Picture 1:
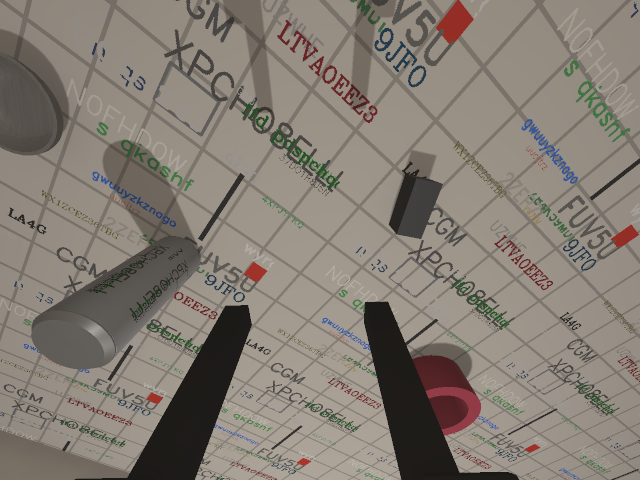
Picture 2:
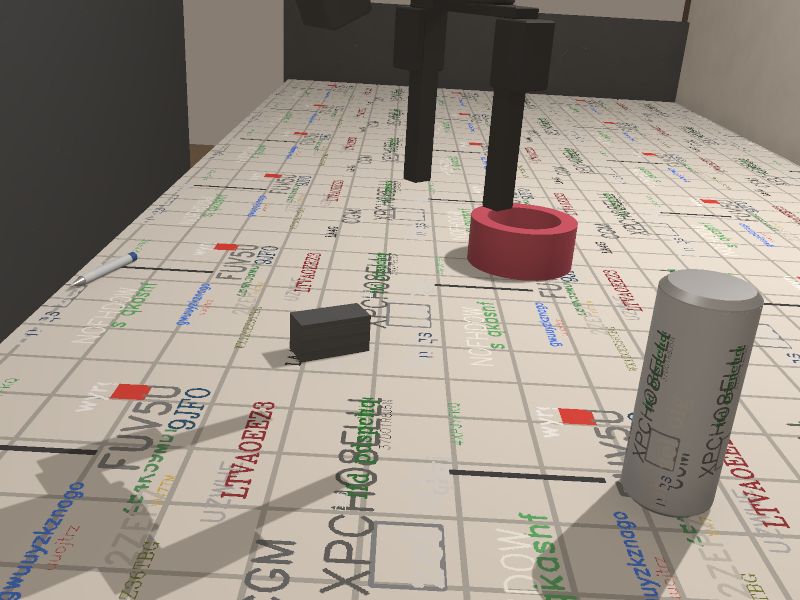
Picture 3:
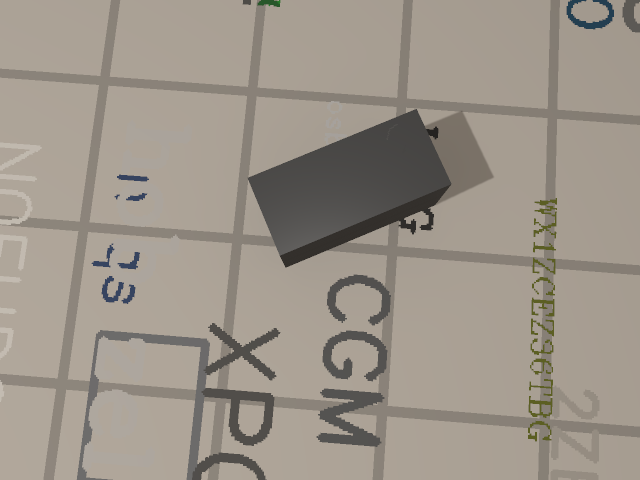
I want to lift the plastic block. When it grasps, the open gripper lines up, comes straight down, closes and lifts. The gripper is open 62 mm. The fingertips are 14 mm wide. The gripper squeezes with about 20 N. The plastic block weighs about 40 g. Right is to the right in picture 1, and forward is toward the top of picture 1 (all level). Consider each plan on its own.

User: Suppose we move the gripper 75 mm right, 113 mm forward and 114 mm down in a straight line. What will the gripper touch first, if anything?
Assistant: Nothing

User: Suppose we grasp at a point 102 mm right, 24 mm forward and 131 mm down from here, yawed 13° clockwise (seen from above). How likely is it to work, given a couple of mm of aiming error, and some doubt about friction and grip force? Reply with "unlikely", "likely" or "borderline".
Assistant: likely

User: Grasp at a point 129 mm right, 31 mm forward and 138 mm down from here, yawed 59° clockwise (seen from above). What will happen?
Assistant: It slips out as the fingers close.

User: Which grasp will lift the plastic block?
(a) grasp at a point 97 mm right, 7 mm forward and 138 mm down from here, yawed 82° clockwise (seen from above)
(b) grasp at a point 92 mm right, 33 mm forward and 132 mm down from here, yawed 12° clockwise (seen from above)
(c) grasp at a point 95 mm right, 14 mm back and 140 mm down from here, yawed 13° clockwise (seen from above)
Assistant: (b)

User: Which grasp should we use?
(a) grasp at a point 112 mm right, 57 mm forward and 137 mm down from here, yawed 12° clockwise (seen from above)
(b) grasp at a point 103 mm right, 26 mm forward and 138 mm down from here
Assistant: (b)

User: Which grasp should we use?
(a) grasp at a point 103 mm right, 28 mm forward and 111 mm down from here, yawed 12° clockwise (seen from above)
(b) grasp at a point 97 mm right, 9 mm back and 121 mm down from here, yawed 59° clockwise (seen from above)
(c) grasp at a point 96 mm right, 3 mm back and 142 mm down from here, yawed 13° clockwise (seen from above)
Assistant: (c)

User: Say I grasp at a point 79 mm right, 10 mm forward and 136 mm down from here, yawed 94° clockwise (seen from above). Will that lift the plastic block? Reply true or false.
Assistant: false
